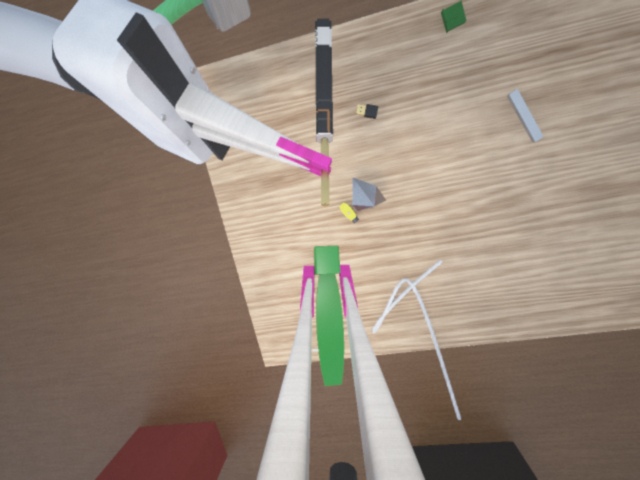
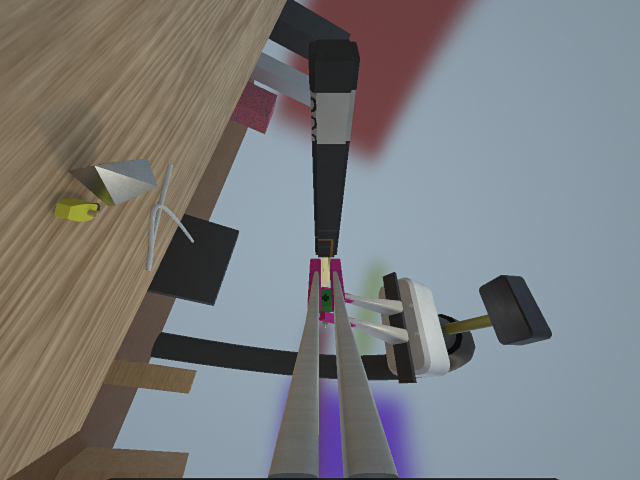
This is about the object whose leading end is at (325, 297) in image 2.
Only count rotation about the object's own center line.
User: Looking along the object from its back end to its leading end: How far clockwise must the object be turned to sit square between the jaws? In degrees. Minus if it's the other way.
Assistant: -5

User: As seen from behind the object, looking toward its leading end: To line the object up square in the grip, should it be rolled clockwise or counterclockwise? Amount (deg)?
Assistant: counterclockwise, 5°
